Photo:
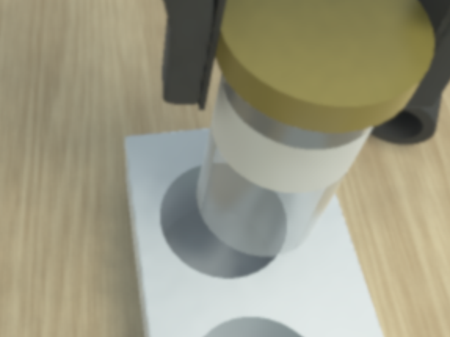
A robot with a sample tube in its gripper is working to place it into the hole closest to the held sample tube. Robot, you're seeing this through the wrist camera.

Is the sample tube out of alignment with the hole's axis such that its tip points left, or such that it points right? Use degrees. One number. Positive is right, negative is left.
-2
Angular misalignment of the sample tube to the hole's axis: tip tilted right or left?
Left
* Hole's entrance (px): (222, 217)
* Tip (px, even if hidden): (256, 200)
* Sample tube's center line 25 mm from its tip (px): (282, 132)
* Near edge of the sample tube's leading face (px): (245, 249)
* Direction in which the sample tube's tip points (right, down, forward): [0.01, 0.61, 0.79]
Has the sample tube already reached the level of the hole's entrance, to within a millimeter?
No
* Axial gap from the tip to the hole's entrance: 1.25 cm
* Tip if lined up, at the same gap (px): (228, 189)
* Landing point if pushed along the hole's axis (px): (248, 228)
